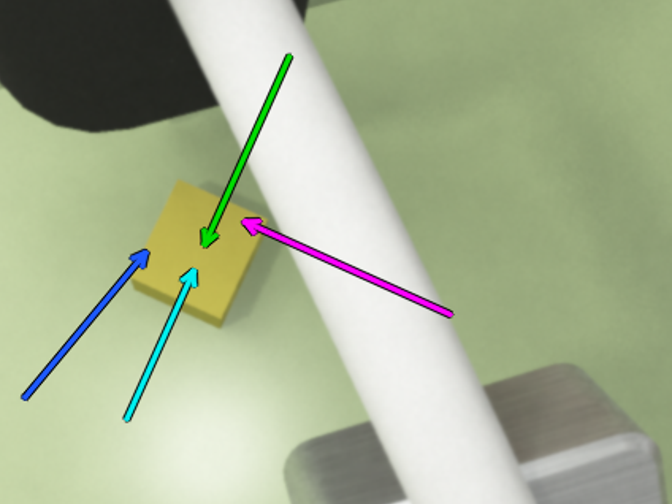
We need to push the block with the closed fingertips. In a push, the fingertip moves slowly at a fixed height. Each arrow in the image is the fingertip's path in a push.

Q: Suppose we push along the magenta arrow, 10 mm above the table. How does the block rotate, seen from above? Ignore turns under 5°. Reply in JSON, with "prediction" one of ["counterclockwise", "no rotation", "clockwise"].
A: {"prediction": "counterclockwise"}
